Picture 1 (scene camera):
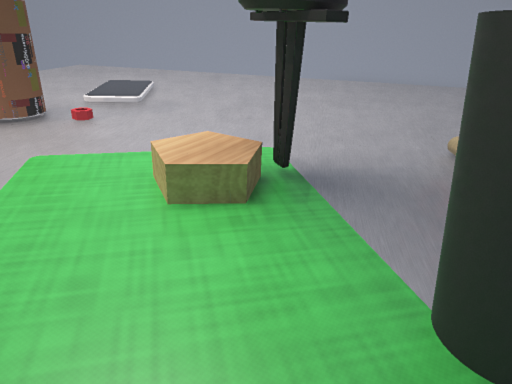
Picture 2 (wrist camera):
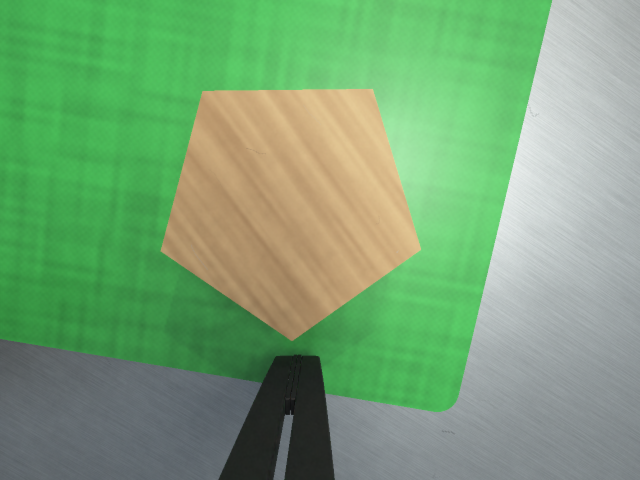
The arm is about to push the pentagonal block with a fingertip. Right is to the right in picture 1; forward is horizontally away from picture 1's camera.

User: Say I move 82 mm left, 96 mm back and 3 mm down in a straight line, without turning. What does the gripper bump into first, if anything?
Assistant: The pentagonal block
